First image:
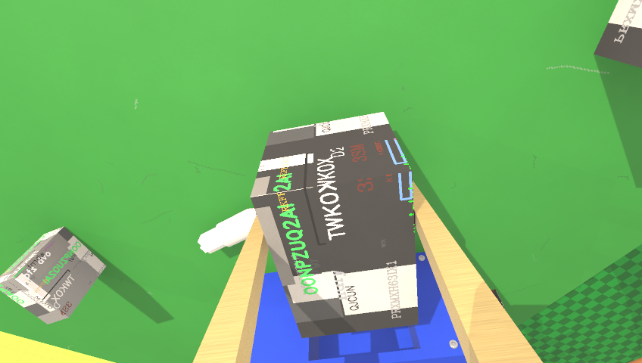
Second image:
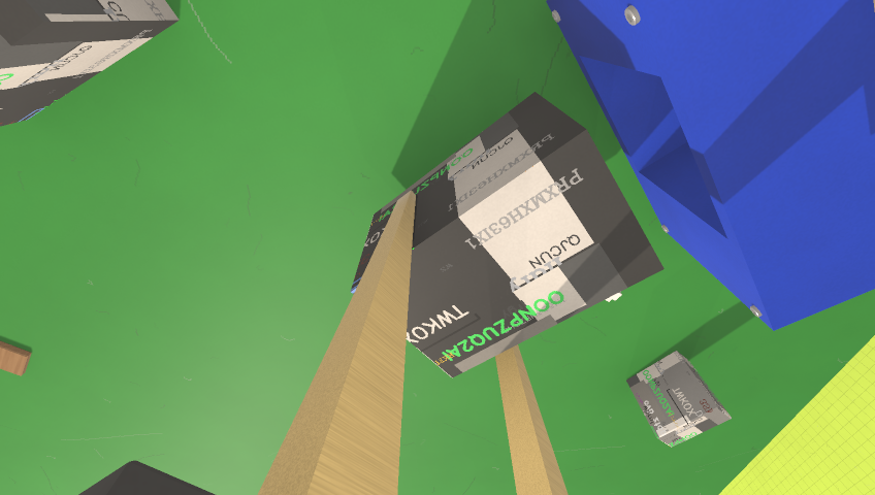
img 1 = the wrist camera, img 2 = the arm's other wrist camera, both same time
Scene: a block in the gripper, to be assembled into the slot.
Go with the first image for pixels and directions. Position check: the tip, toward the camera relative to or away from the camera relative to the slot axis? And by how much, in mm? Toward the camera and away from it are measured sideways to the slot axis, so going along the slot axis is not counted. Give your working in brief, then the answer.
The first image: tip at (353, 284), slot at (357, 306)
The second image: tip at (593, 172), slot at (646, 138)
Let g be the gap along the axis, d the offset away from the first image's camera, and s the offset to the right in the first image
s ≈ 0.0 mm
In the first image it looks 11.4 mm out along the axis: 0.6 g + 0.8 d = 11.4
In the second image it looks 18.6 mm out along the axis: 0.97 g + 0.21 d - 0.11 s = 18.6
Solving: g = 19.2 mm, d = -0.2 mm
Final answer: Toward, 0.2 mm
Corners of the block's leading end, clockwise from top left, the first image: (305, 254), (394, 242), (418, 324), (301, 338)
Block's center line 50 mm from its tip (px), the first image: (340, 213)
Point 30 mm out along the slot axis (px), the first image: (351, 271)
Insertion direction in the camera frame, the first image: [0.18, 0.83, 0.53]
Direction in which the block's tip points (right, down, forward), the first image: [0.18, 0.83, 0.53]
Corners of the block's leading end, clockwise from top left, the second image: (534, 91), (586, 129), (664, 269), (597, 196)
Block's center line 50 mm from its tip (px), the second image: (477, 246)
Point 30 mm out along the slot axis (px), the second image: (566, 189)
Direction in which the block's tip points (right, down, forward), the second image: [0.79, -0.53, -0.32]
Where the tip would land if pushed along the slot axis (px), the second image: (646, 138)
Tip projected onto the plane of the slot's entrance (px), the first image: (357, 306)
